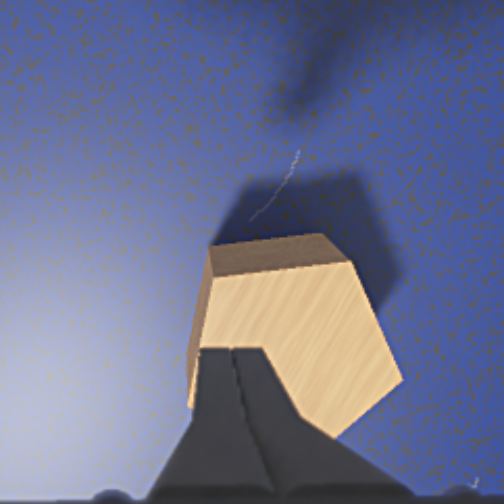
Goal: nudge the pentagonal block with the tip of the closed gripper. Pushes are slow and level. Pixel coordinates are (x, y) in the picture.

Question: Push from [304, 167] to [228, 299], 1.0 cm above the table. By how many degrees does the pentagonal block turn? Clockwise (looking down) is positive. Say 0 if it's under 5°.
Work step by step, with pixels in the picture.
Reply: In the picture, it goes mostly down.
The center of mass is at [281, 335]. Projected to the push's height, it's at [276, 323].
The push's line passes left of the center of mass.
Pushing down, left of the center of mass, turns it counterclockwise.
Answer: -20
